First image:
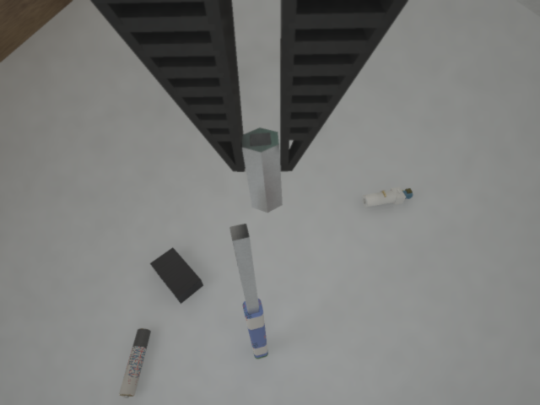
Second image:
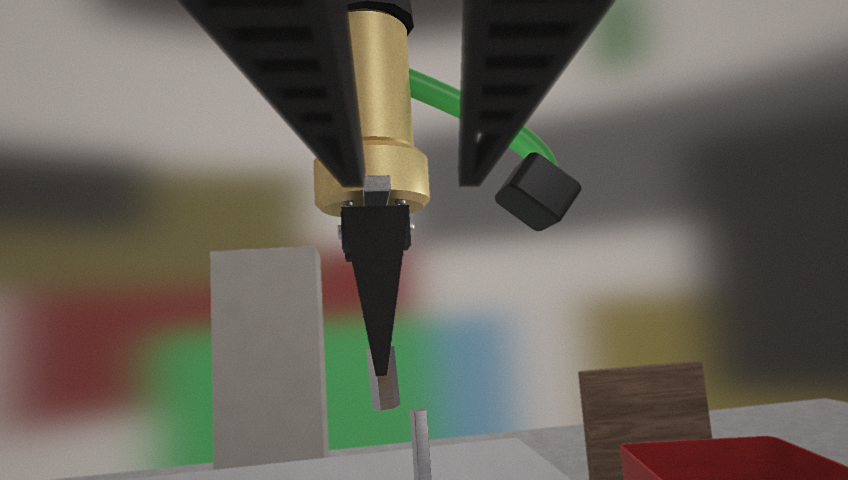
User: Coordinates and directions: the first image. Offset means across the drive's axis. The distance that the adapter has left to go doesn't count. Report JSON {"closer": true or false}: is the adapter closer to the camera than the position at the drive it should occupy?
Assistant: {"closer": false}

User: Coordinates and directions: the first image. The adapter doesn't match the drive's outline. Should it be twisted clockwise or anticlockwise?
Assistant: anticlockwise

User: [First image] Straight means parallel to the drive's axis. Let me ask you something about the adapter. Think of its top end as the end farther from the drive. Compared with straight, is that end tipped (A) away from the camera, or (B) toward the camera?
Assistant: A

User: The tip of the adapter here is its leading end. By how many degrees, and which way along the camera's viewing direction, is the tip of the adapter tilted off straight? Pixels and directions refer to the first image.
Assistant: 3° toward the camera

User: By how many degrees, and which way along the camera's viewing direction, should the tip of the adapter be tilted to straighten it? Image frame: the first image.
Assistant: 3° away from the camera

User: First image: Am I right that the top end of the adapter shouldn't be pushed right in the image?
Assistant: No

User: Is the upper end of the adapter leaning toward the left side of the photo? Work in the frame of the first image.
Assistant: Yes

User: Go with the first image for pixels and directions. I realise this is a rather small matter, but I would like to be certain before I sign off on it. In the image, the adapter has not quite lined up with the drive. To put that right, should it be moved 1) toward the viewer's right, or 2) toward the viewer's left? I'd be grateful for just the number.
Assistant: 2

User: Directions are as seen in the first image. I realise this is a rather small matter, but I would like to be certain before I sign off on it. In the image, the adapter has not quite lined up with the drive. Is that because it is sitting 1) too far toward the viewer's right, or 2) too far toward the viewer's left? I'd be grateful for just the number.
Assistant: 1
